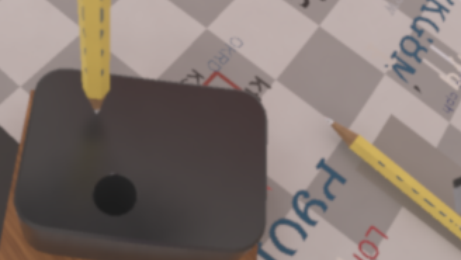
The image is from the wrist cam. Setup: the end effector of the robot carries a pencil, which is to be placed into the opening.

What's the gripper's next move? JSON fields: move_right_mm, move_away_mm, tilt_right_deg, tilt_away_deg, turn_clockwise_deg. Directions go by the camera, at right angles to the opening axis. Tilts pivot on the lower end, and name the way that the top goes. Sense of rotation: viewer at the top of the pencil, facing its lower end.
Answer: {"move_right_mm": 8.5, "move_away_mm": -25.6, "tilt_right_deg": 3, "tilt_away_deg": 0, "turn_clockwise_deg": 0}
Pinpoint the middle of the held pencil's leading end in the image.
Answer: [96, 112]
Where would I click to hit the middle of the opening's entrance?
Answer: [115, 194]
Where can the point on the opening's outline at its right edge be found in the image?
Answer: [137, 197]
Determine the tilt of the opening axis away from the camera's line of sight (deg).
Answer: 18.2°
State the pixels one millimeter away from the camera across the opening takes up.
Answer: 3.2
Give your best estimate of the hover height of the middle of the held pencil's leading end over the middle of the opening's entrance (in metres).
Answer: 0.0002 m
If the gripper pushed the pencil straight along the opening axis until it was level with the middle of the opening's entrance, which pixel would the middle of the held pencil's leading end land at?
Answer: [96, 112]
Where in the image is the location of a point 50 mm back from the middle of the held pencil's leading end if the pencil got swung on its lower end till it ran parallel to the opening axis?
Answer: [103, 22]
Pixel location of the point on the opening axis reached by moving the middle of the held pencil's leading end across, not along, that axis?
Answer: [115, 194]
